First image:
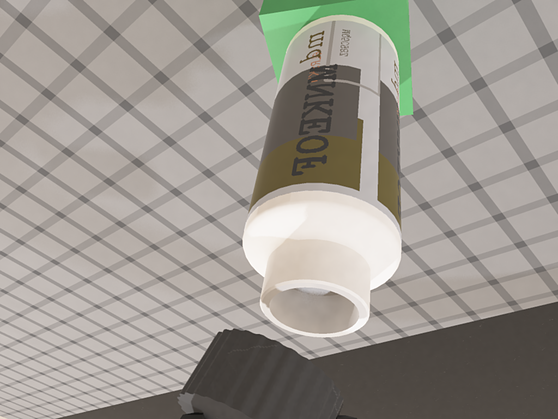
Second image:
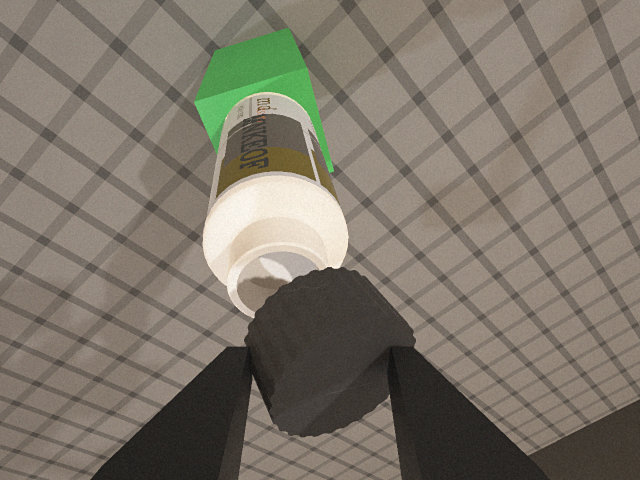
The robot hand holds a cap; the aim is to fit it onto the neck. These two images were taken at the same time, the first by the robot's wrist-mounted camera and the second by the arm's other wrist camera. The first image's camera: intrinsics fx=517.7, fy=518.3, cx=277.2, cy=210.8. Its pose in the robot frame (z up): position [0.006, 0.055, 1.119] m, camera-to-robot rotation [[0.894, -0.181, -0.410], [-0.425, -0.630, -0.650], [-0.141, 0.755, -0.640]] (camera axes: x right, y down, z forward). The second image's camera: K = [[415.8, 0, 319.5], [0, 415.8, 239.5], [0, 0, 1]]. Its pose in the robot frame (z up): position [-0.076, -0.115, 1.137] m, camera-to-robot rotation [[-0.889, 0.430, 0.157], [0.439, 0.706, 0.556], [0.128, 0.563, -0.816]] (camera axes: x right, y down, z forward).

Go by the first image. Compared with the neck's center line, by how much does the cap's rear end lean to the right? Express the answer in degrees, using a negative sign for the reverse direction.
-18

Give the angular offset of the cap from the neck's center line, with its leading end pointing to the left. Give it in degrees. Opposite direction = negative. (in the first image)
-18

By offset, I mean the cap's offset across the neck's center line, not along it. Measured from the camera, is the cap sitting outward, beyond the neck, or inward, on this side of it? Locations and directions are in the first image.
Outward

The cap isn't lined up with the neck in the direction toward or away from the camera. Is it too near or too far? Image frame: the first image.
Too far

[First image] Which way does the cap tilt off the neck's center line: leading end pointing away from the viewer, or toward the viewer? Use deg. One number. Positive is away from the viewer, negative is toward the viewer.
-1

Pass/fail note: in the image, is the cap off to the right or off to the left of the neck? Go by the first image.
Off to the left

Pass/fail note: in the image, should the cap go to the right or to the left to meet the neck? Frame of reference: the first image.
To the right
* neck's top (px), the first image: [313, 312]
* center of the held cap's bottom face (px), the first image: [276, 372]
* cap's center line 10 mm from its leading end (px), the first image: [256, 411]
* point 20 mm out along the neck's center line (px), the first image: [305, 389]
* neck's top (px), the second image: [280, 286]
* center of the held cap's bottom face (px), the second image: [314, 327]
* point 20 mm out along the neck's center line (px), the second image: [284, 344]
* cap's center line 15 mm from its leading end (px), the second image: [344, 375]
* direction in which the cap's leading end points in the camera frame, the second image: [-0.43, -0.50, 0.75]
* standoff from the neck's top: 17 mm
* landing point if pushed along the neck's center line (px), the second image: [306, 281]
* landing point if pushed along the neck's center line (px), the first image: [285, 310]
